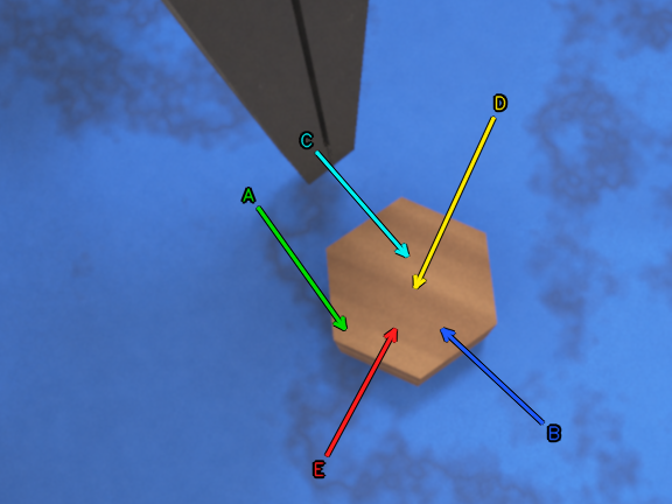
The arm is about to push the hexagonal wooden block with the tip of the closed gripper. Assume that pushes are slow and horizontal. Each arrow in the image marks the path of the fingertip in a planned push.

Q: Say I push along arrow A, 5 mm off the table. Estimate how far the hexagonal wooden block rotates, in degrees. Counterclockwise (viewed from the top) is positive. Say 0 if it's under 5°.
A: 28

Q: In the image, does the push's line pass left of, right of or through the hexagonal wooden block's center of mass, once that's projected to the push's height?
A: Left of it

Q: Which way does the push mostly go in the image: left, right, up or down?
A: down

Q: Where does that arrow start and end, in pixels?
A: From (258, 208) to (344, 328)
